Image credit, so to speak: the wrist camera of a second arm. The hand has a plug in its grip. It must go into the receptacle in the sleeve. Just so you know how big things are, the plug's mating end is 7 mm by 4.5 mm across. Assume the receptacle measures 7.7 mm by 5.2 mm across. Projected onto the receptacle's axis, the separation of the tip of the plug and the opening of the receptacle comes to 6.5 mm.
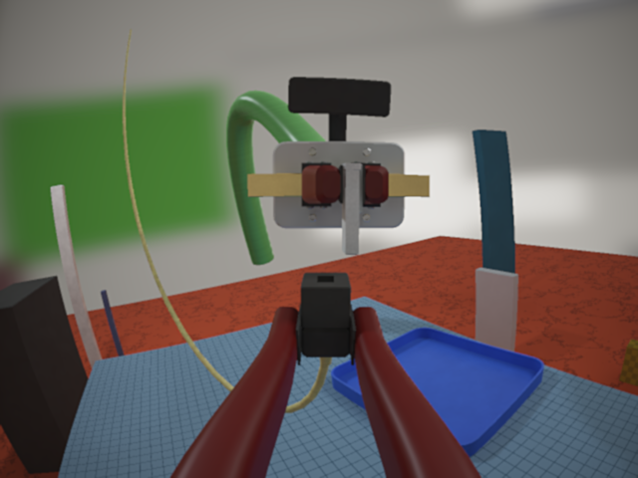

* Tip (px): [350, 252]
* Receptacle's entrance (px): [325, 279]
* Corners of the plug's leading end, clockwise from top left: [341, 251], [354, 250], [358, 254], [345, 255]
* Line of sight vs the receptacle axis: 74 deg
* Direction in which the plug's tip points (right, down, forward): [0.00, 0.99, 0.13]
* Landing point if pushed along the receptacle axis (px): [349, 271]
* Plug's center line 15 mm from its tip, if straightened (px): [350, 208]
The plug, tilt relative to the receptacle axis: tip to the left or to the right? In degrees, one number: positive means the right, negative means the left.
0
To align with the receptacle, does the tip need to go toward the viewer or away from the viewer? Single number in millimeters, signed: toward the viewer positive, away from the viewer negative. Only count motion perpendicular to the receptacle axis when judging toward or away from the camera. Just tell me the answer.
9.5
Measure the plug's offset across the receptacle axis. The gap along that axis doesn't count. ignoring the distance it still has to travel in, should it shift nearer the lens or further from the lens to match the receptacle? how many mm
nearer the lens, 9.5 mm
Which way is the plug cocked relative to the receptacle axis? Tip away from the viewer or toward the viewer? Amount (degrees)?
0 deg
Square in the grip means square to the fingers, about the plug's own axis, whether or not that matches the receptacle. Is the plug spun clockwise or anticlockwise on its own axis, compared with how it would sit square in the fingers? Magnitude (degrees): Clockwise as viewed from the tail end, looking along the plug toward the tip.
Anticlockwise, 6 deg
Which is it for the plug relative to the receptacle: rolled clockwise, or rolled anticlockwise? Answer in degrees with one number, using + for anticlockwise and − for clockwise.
6
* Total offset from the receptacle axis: 12.3 mm
